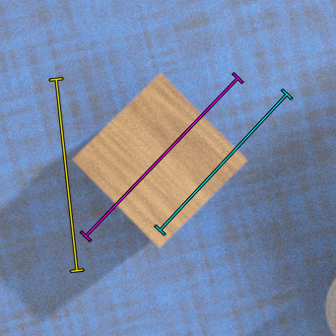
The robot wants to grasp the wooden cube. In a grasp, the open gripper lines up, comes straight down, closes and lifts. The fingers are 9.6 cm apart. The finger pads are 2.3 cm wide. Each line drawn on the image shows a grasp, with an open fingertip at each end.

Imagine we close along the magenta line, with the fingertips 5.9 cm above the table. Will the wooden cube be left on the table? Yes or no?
Yes
